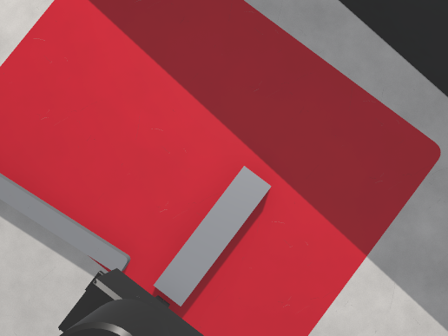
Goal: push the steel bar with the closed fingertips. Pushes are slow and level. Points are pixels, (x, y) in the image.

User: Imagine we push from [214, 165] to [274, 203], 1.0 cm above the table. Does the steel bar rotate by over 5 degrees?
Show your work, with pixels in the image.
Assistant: In the image, it goes mostly right.
The center of mass is at [213, 234].
The push's line passes above the center of mass.
Pushing right, above the center of mass, turns it clockwise.
Answer: Yes.
